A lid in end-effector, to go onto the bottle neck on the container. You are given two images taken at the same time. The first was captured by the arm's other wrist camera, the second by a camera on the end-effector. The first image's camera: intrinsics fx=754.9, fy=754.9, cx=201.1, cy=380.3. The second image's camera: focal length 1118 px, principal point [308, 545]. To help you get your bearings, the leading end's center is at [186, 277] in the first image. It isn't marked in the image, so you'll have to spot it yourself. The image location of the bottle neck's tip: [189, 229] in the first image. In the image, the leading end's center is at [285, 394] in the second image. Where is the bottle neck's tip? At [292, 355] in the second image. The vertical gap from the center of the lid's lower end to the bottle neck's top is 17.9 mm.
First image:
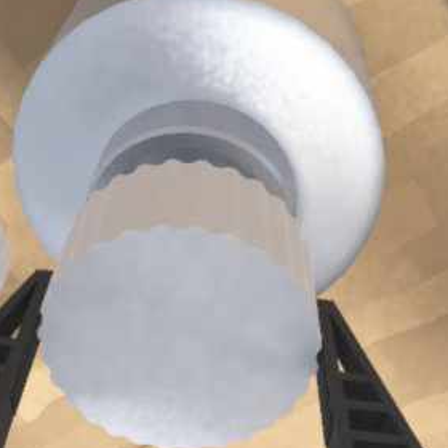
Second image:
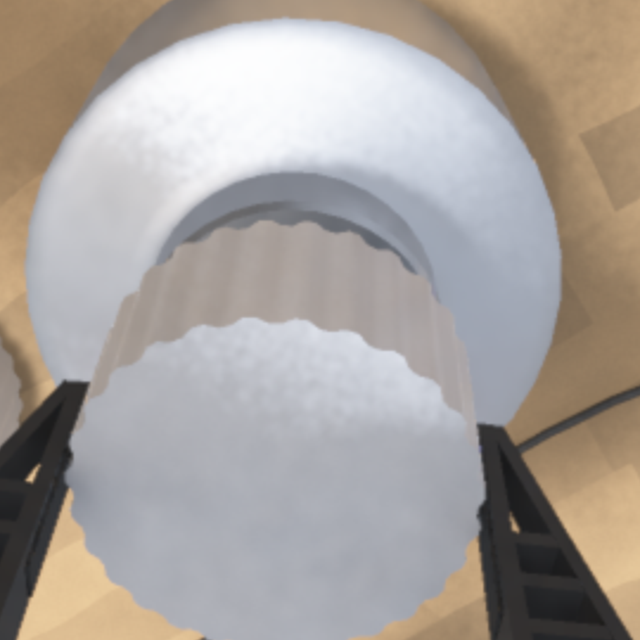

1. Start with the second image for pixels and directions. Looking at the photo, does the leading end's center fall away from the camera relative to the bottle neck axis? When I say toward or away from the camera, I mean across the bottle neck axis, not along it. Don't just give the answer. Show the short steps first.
The second image: leading end at [285, 394], bottle neck at [292, 355]
The first image: leading end at [186, 277], bottle neck at [189, 229]
Let g be the gap along the axis, d the offset away from the second image's camera, and s the offset to the right in the second image
s ≈ -1.0 mm
In the second image it looks 6.3 mm out along the axis: 0.45 g + 0.89 d = 6.3
In the first image it looks 11.2 mm out along the axis: 0.54 g - 0.83 d + 0.1 s = 11.2
Solving: g = 17.9 mm, d = -2.0 mm
Answer: No

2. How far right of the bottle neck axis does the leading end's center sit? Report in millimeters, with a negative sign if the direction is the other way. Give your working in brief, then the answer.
Leading end at [285, 394], bottle neck at [292, 355]
Gap along the axis ≈ 17.9 mm
Pushed straight on, it lands at [287, 344]
Its miss has a component of 5.4 px left
Scale that way ≈ 5.68 px/mm
Offset = 5.4 / 5.68 = 1.0 mm
Answer: -1.0

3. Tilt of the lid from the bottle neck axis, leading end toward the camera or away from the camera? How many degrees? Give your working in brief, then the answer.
If it were straight, the lid would be seen about 29° from end-on
It's seen about 33° from end-on
Its back end leans 33 - 29 = 4° away from the camera, so its leading end points toward the camera
Answer: 4° toward

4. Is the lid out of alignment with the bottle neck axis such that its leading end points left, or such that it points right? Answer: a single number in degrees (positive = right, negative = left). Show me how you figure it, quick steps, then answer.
Leading end at [285, 394]
20 mm back along its center line: [278, 466]
If it were straight, that would be at [283, 459]
The difference has a component of 5.2 px left
At about 6.73 px/mm, that's 5.2 / 6.73 = 0.8 mm
Its back end leans asin(0.8 / 20) = 2° that way, so its leading end points right
Answer: 2
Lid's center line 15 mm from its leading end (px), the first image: [183, 313]
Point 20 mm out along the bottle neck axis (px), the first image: [181, 275]
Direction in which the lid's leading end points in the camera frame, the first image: [0.04, -0.64, 0.76]
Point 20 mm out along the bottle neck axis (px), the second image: [291, 411]
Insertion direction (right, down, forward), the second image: [0.00, -0.59, 0.80]
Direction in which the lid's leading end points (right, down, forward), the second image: [0.04, -0.64, 0.76]
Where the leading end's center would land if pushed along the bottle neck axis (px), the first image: [193, 236]

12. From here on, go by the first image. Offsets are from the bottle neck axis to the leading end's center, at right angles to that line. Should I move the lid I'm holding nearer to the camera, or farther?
I should move it nearer.

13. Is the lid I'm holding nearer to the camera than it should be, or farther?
It's farther than it should be.
